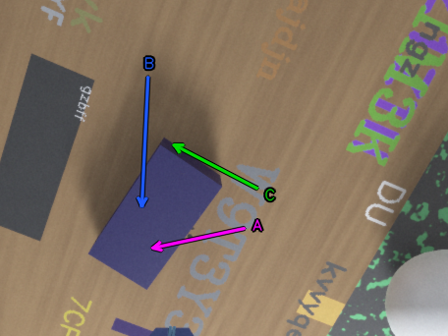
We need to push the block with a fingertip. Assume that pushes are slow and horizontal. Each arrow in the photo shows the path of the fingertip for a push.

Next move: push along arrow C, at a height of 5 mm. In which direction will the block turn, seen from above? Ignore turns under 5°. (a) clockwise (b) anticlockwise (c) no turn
b
